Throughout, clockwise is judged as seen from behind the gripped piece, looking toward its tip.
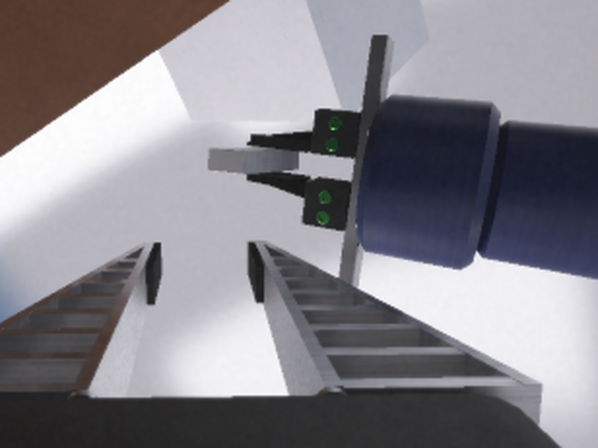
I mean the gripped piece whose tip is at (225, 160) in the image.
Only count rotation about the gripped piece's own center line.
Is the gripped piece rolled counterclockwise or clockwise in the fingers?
Clockwise
